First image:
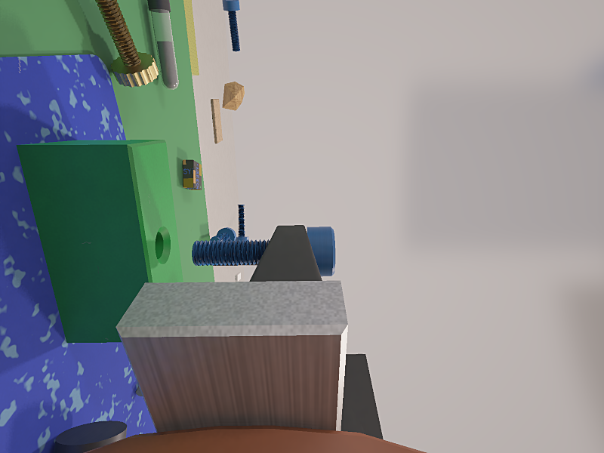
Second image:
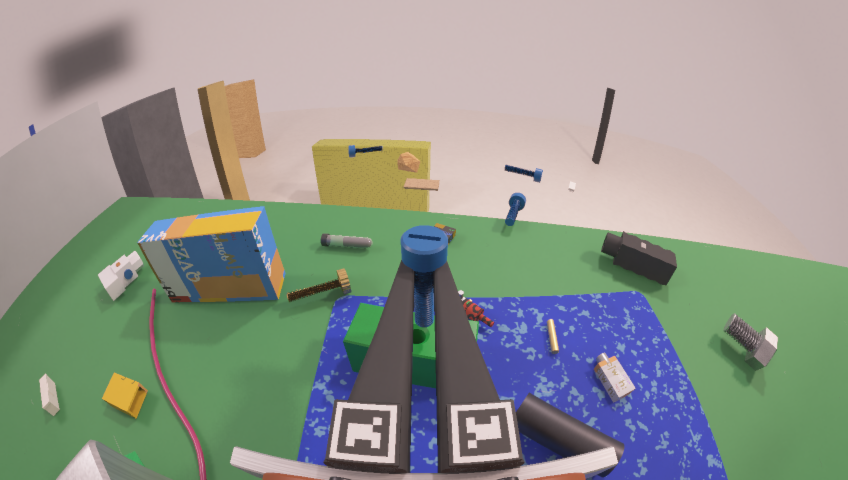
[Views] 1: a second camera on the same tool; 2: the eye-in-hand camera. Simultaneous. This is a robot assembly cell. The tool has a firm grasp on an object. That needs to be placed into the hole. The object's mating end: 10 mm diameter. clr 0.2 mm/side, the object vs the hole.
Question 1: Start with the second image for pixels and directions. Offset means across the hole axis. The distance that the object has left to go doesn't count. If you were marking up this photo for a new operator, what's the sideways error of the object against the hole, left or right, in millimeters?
Right, 4.0 mm
